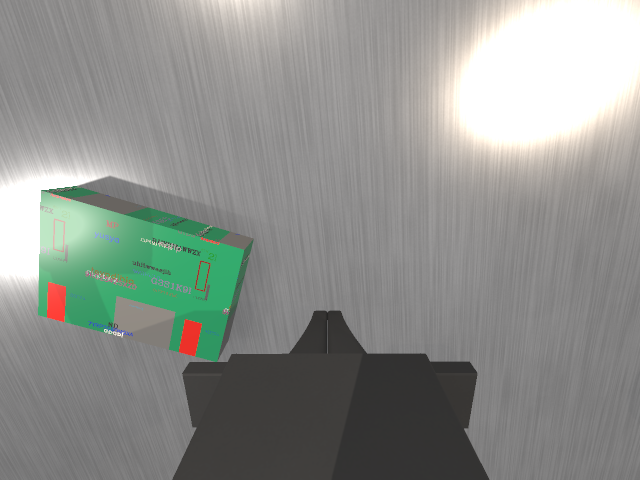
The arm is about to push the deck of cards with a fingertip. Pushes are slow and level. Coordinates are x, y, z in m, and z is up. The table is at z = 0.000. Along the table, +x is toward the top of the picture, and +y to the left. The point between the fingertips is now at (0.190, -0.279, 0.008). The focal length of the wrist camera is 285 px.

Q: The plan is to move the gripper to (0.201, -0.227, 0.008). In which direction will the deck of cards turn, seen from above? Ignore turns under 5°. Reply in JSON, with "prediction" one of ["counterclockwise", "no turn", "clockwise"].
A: {"prediction": "no turn"}
